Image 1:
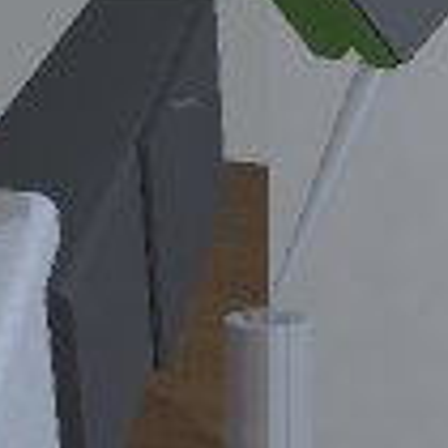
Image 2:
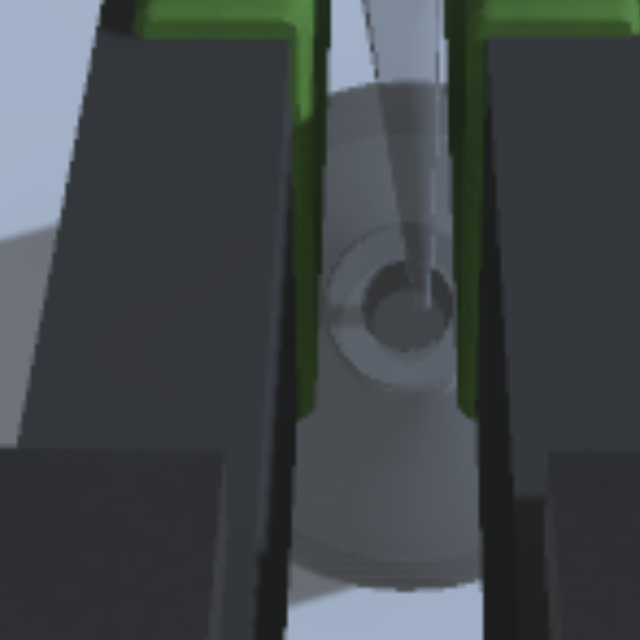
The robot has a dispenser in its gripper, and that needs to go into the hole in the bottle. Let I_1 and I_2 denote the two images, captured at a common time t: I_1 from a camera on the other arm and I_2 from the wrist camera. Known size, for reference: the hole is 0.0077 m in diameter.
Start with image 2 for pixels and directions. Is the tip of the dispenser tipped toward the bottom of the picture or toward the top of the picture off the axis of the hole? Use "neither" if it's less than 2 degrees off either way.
down
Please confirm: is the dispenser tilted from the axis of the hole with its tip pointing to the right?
yes
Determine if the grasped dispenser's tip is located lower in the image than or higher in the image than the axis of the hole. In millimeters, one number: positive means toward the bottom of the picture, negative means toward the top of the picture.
0
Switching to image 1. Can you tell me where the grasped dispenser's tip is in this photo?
(270, 309)
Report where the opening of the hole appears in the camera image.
(266, 317)
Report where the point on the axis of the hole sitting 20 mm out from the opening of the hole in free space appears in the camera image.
(266, 199)
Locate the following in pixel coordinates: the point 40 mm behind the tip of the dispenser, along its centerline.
(364, 93)
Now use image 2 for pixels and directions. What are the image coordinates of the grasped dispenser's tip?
(422, 304)
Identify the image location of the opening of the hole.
(407, 305)
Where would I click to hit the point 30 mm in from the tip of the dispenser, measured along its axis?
(407, 82)
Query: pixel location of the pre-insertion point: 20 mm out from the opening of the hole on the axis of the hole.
(406, 295)
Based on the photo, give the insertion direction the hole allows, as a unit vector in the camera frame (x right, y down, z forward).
[0.08, 0.23, 0.97]
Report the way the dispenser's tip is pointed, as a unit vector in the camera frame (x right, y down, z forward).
[0.10, 0.69, 0.72]
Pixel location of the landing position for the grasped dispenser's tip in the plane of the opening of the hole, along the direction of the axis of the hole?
(422, 305)
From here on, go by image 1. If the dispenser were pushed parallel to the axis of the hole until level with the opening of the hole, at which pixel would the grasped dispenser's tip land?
(270, 319)
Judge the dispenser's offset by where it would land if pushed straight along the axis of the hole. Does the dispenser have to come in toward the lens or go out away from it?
out
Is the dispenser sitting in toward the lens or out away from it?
in
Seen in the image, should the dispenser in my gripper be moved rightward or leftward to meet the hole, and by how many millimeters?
Leftward, 1 mm
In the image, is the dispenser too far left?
No
